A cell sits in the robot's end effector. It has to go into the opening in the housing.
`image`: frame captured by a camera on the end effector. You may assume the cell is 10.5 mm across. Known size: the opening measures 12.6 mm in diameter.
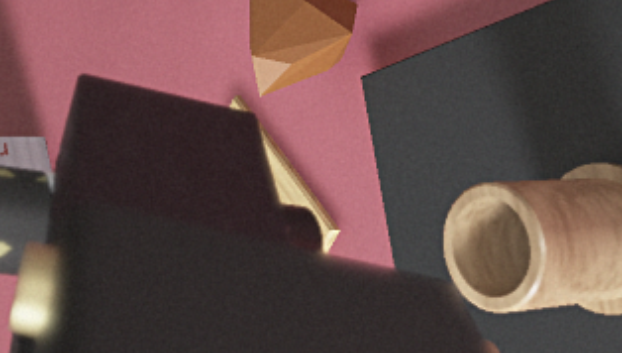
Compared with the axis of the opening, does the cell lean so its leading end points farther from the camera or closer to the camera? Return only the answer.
closer
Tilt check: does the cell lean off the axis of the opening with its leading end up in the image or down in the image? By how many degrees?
down, 9°
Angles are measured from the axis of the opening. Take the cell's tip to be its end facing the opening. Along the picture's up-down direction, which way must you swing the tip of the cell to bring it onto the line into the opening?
Upward
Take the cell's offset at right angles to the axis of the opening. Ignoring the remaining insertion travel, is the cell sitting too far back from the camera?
No.
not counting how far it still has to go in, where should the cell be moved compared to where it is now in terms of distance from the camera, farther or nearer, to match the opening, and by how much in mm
farther, 3.0 mm
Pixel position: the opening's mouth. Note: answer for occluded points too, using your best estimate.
(489, 247)
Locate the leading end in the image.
(300, 254)
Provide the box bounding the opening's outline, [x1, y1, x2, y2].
[452, 197, 530, 297]
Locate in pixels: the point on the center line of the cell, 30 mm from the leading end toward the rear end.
(38, 224)
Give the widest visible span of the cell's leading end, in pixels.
93 px
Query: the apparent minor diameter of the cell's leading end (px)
48 px
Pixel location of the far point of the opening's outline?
(452, 249)
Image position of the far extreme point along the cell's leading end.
(276, 257)
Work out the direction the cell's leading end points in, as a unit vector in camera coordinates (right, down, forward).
[0.92, 0.15, 0.36]
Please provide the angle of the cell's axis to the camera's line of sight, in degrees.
59°
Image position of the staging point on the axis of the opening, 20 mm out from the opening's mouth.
(370, 256)
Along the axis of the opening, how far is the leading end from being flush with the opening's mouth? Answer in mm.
33.0 mm
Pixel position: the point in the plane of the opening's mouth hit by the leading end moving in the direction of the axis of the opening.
(508, 238)
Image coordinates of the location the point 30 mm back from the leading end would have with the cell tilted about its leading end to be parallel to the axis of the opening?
(54, 272)
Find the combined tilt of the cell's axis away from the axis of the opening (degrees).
12°
